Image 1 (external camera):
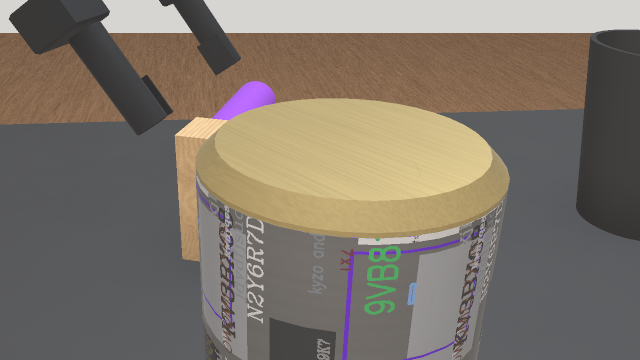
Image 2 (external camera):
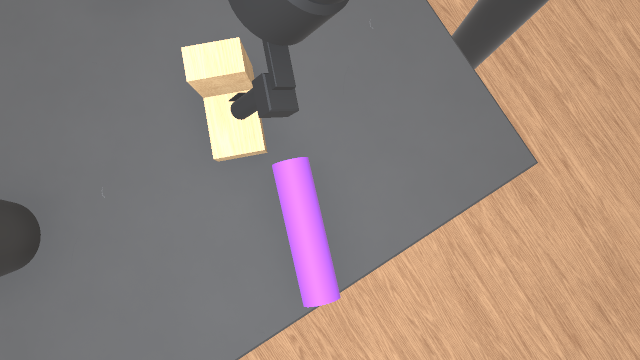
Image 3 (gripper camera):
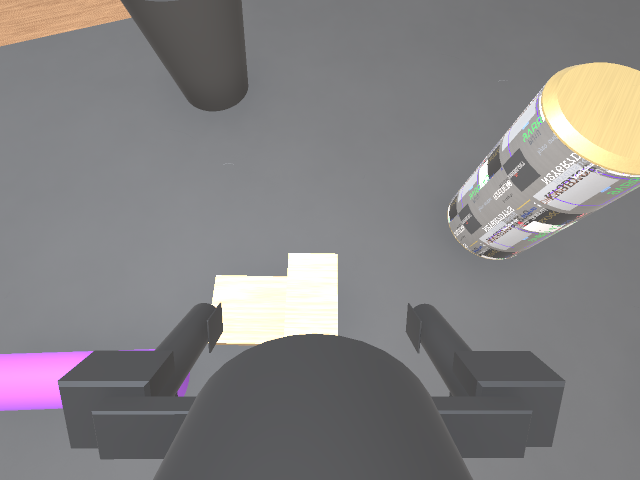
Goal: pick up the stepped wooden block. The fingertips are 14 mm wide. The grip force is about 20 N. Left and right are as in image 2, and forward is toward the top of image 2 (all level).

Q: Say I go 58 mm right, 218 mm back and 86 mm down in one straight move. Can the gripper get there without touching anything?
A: No.
